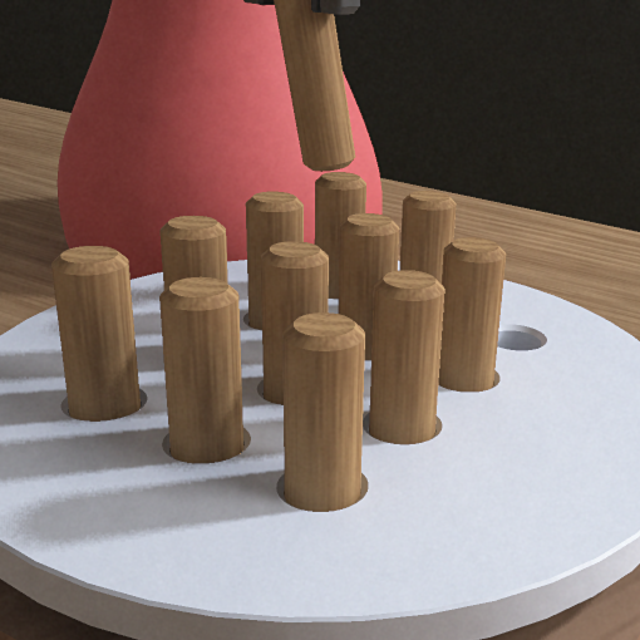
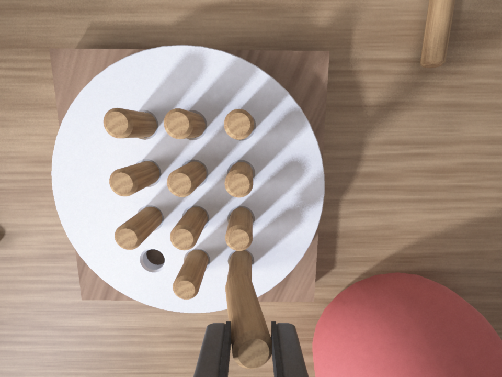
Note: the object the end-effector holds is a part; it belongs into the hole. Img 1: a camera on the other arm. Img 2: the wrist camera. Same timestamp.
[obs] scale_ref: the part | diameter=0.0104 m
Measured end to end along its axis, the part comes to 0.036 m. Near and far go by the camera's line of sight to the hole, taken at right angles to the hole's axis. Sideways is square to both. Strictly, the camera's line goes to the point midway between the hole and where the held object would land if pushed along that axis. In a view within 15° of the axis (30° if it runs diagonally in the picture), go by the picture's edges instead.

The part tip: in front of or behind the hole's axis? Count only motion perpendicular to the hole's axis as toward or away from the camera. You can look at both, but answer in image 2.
In front
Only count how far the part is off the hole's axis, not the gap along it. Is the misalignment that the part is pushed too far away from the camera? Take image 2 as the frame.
No
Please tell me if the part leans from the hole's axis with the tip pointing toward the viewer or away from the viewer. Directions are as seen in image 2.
Away
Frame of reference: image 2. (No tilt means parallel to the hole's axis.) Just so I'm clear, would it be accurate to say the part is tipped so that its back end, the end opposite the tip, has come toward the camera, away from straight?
Yes
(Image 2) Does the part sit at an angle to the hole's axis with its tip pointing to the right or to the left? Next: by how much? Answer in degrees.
Left, 5°
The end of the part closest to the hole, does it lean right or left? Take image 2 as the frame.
It leans left.
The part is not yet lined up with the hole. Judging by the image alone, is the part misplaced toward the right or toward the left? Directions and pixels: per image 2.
Toward the right
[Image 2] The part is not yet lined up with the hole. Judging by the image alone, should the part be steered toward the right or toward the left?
Toward the left
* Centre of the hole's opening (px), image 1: [515, 337]
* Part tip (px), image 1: [330, 166]
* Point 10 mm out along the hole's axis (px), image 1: [520, 289]
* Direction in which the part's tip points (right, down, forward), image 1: [0.09, 0.90, 0.42]
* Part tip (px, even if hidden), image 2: [238, 285]
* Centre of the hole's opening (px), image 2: [153, 260]
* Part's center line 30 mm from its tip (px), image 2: [250, 336]
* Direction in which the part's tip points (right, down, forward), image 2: [-0.14, -0.11, 0.98]
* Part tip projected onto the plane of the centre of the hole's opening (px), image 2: [241, 254]
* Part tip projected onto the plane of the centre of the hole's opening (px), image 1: [329, 292]
